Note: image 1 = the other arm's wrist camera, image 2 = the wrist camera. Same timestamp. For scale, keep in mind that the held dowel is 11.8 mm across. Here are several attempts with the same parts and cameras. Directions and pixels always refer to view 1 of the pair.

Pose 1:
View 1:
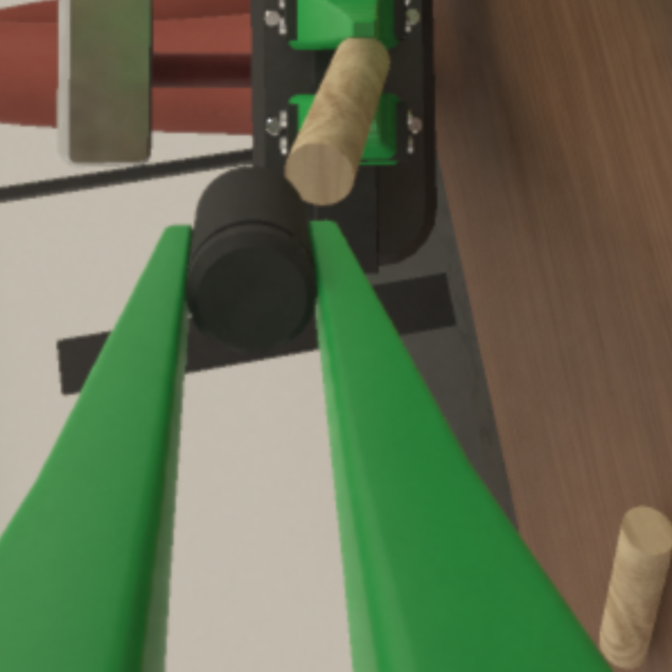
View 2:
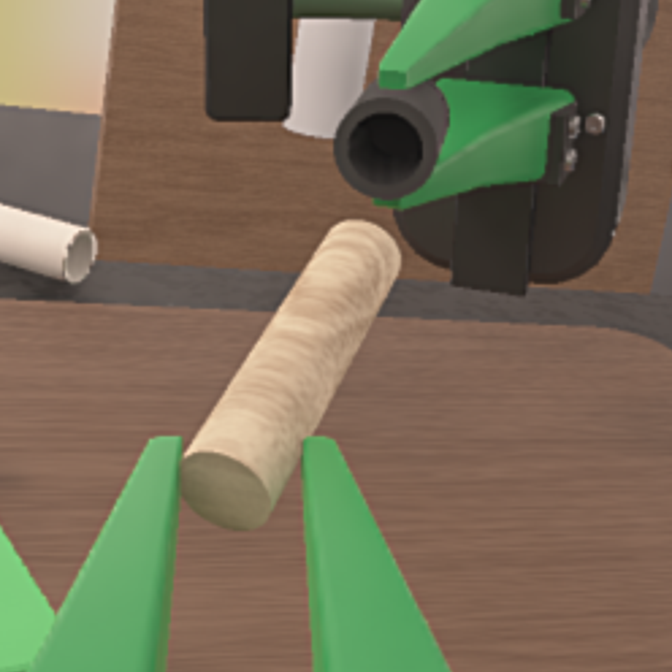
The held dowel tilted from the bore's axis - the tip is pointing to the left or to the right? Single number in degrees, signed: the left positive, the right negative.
16

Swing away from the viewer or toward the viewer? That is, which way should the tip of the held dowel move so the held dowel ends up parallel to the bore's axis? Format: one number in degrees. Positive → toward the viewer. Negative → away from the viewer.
8
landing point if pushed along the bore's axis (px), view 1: x=328, y=213

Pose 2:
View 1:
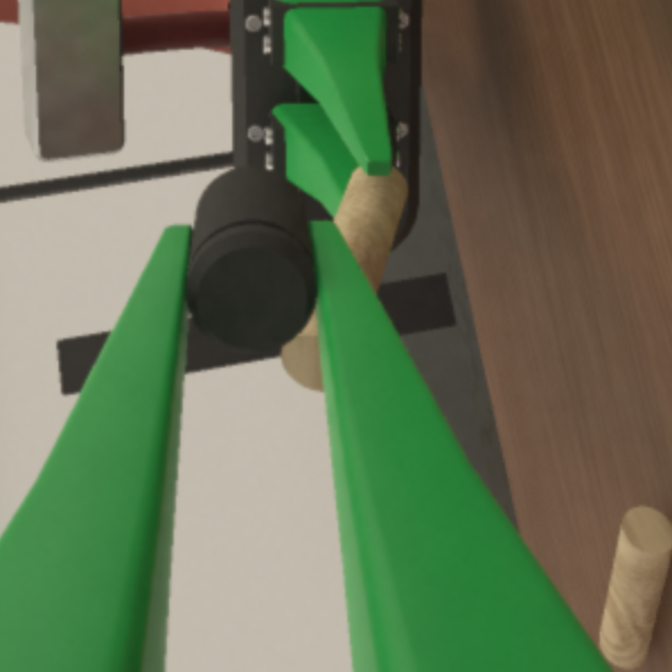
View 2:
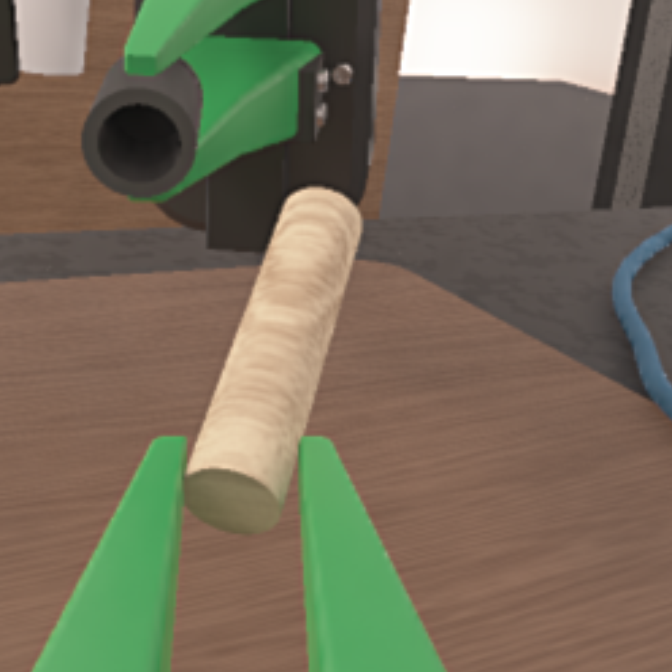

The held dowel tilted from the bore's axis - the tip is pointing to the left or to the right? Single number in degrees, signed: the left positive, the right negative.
20

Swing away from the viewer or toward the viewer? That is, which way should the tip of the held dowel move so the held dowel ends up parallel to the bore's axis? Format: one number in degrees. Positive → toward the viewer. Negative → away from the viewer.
14
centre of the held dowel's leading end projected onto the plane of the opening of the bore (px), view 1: x=317, y=377

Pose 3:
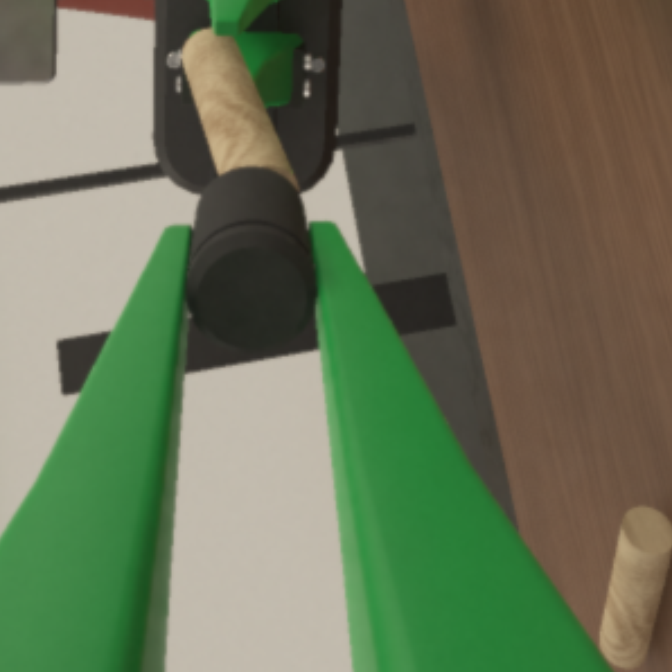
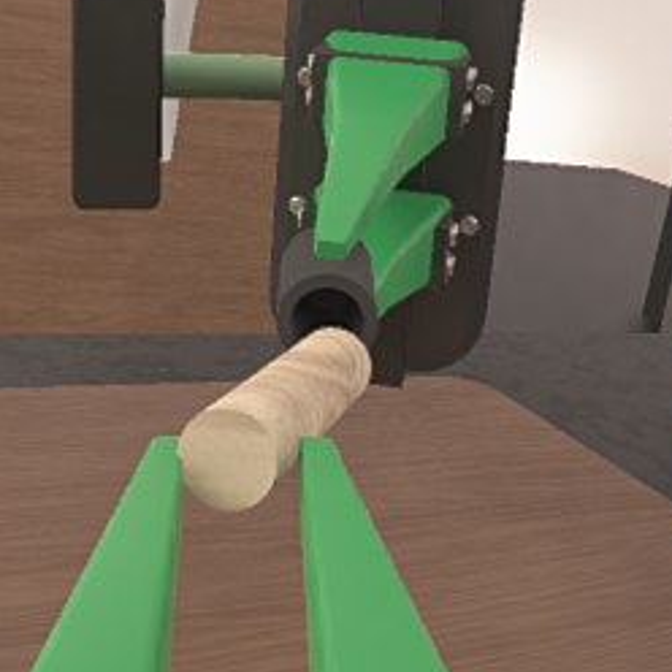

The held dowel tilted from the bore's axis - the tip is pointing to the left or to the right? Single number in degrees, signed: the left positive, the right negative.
-11

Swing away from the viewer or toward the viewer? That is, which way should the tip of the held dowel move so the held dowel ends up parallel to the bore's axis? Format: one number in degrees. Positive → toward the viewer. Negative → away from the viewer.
16
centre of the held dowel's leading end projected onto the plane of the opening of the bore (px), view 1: x=265, y=224

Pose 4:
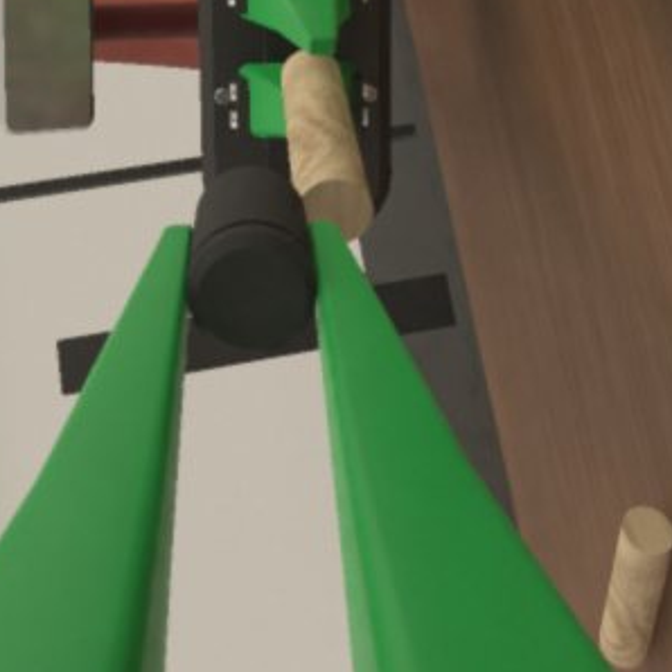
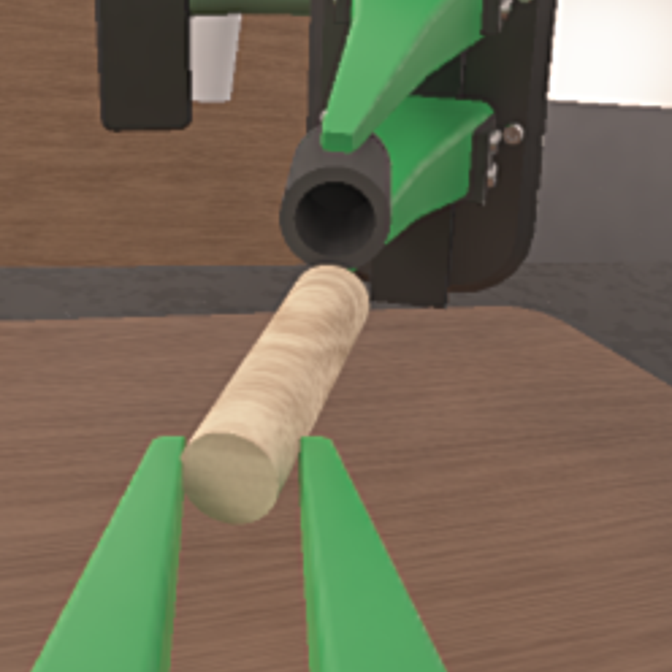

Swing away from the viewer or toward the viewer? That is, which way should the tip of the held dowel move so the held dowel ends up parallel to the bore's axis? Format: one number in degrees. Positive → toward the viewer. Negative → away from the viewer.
10
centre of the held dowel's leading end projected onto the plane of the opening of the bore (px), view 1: x=335, y=215

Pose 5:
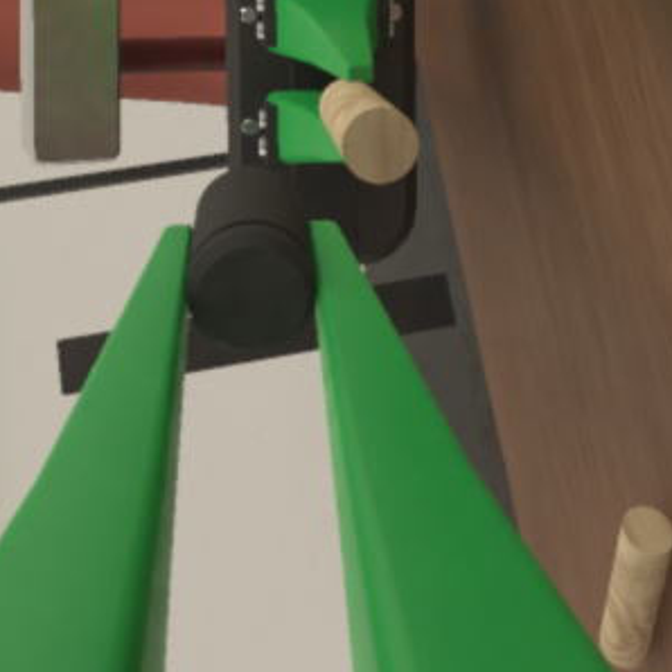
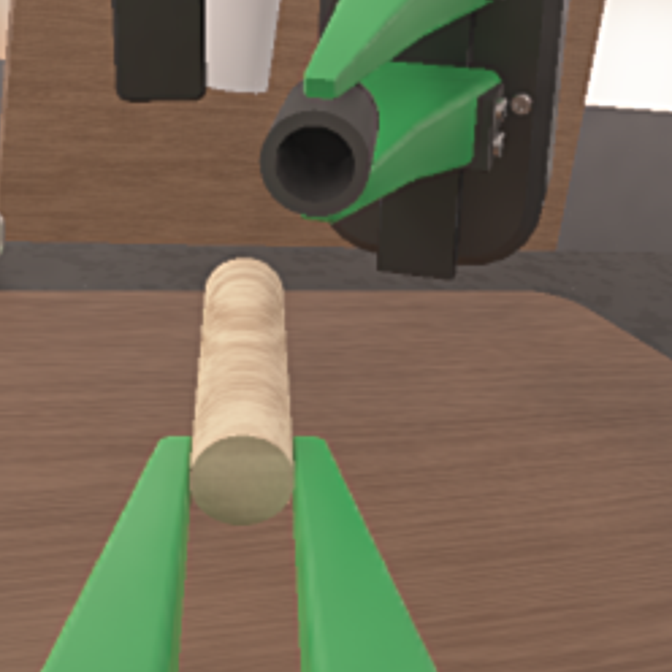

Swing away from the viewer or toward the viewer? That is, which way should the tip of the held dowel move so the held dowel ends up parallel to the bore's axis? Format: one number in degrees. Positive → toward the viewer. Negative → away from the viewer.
-9
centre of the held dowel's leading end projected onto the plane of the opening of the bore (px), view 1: x=383, y=153

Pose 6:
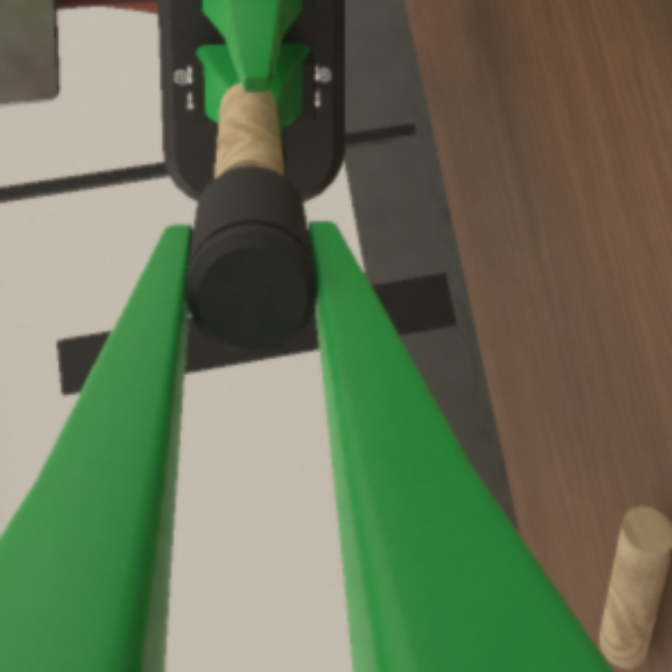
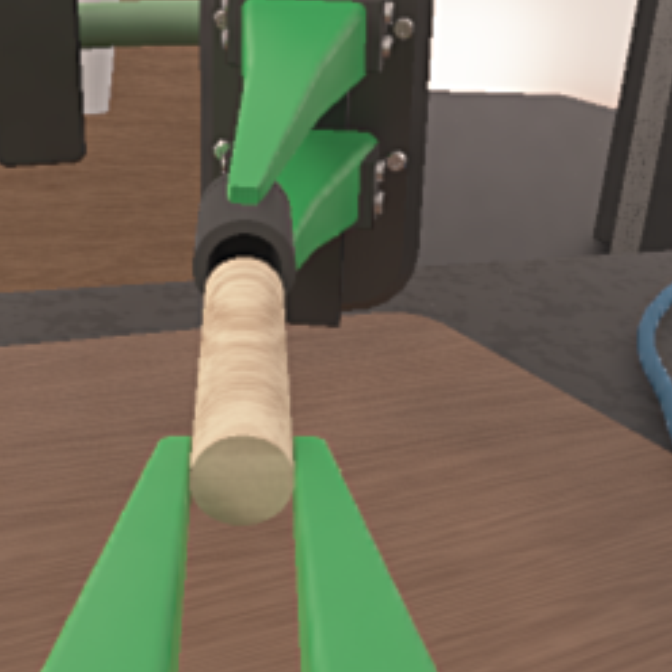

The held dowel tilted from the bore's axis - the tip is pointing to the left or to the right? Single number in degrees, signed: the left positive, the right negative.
0

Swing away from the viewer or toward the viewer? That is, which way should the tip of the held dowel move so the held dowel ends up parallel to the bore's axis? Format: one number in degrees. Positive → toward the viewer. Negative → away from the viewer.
0
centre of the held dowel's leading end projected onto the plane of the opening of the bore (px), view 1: x=250, y=218
